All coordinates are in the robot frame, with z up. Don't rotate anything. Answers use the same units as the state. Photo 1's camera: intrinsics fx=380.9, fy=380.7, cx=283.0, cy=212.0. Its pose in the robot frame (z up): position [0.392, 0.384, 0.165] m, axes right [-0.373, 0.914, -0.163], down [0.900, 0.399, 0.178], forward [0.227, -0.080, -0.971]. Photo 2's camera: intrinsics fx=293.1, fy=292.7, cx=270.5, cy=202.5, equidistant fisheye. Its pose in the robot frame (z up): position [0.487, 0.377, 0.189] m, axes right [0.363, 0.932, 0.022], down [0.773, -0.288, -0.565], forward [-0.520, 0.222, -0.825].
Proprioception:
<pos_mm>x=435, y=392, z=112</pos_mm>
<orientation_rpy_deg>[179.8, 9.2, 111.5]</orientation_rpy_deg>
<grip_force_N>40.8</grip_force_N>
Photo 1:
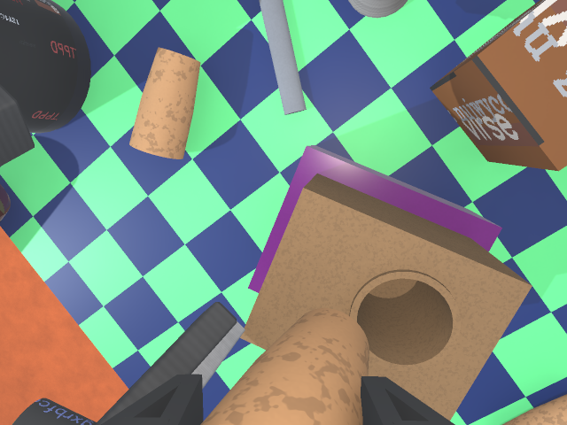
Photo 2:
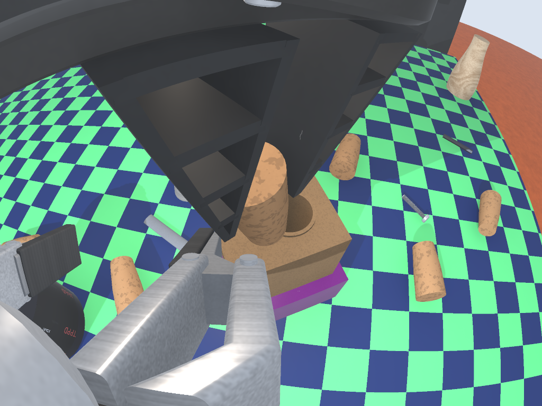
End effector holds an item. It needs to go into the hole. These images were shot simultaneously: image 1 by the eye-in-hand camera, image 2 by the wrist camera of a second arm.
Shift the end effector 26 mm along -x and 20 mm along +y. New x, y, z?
x=409, y=412, z=112
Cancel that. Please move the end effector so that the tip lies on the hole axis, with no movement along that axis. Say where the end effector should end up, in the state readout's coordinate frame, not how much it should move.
x=427, y=407, z=112
